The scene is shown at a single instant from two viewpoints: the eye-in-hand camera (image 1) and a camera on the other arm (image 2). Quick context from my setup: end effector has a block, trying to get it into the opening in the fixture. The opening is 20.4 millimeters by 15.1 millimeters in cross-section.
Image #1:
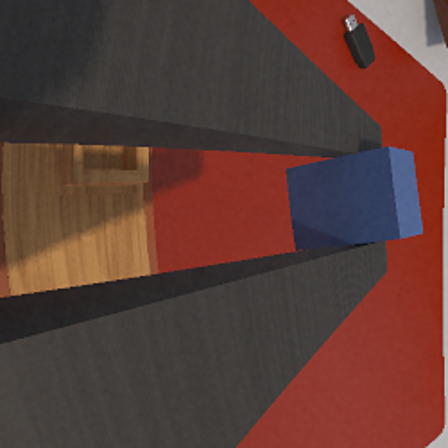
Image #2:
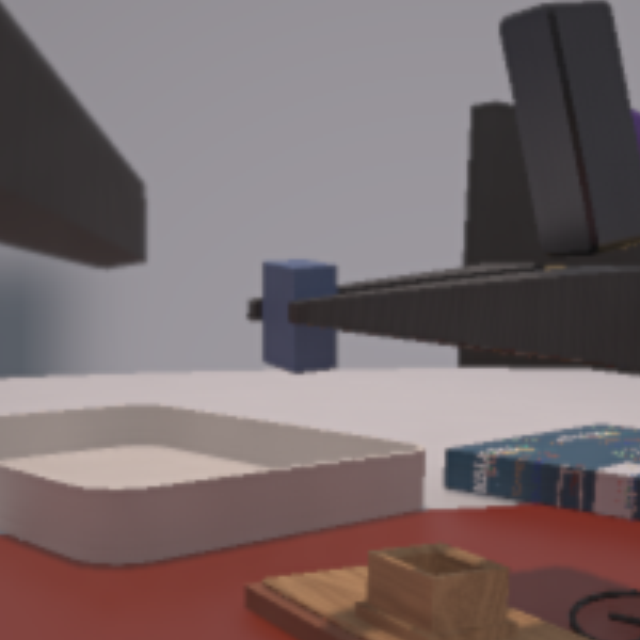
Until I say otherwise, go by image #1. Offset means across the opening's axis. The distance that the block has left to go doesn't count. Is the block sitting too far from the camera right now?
Yes
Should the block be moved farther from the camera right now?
No
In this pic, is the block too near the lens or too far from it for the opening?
Too far
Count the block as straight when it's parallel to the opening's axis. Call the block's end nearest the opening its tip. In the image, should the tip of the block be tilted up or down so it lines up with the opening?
up
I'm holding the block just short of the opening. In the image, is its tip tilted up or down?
Down
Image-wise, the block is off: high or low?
Low
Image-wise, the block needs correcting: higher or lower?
Higher
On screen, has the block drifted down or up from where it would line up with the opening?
Down
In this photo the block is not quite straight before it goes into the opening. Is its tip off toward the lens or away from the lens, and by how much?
Toward the lens, 7°
